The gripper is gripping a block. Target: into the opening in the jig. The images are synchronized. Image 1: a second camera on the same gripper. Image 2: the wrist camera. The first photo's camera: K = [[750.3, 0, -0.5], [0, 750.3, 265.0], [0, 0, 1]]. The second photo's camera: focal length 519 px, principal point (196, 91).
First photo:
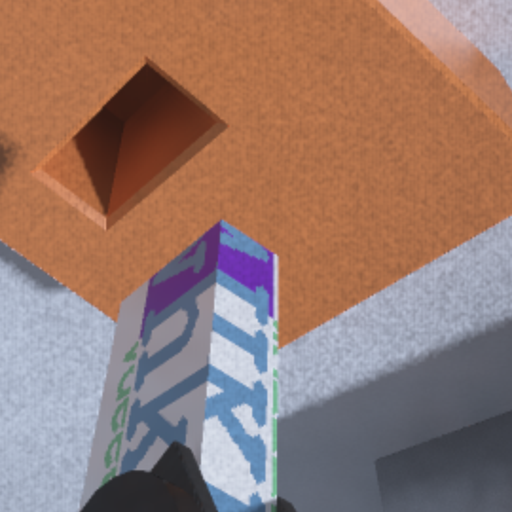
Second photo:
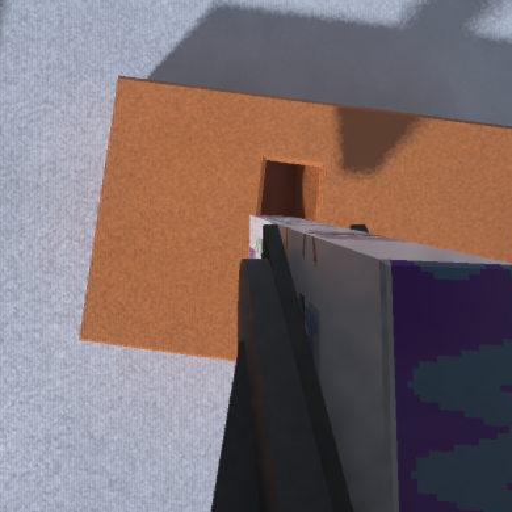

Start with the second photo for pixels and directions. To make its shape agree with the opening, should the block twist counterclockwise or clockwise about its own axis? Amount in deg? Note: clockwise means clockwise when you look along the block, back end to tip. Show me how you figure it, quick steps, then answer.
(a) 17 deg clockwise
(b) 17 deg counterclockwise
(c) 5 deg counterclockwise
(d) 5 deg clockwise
Across its tip, its midline runs from (269, 316) to (270, 215)
Matched to the opening, that would run from (265, 316) to (274, 216)
So it's rolled about 5° counterclockwise
Answer: d

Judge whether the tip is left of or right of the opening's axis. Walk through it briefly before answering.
Tip at (270, 265), opening at (289, 212)
Gap along the axis ≈ 26.0 mm
Pushed straight in, it lands at (253, 239)
Its miss has a component of 35.6 px left
Scale that way ≈ 4.5 px/mm
Offset = 35.6 / 4.5 = 7.9 mm
Answer: left

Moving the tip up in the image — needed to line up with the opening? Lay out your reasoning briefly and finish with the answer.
Tip at (270, 265), opening at (289, 212)
Gap along the axis ≈ 26.0 mm
Pushed straight in, it lands at (253, 239)
Its miss has a component of 27.4 px down in the image
Scale that way ≈ 4.61 px/mm
Offset = 27.4 / 4.61 = 5.9 mm
Answer: yes

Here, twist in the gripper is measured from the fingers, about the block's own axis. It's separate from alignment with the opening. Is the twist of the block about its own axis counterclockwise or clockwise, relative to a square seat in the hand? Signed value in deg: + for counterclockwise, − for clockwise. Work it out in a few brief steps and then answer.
Across its tip, its midline runs from (269, 316) to (270, 215)
Square in the fingers, that would run from (271, 316) to (268, 215)
So it's rolled about 2° clockwise
Answer: -2

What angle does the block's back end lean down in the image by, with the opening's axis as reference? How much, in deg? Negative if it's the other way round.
-5

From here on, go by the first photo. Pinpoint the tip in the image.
(194, 279)

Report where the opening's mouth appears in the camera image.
(124, 151)

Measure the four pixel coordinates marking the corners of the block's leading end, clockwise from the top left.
(121, 300), (221, 217), (278, 254), (171, 331)

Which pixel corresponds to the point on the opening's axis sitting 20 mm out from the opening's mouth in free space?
(107, 242)

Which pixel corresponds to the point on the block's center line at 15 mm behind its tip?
(181, 392)

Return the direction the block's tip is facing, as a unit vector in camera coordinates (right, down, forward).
[0.26, -0.69, 0.68]

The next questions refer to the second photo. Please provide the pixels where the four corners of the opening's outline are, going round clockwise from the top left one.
(267, 160), (321, 167), (311, 266), (255, 258)

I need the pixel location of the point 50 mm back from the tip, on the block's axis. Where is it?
(359, 348)

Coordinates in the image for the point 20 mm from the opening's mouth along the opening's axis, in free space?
(307, 224)

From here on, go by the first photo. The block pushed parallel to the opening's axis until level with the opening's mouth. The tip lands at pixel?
(199, 149)

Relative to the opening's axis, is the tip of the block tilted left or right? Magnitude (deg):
right, 3 deg
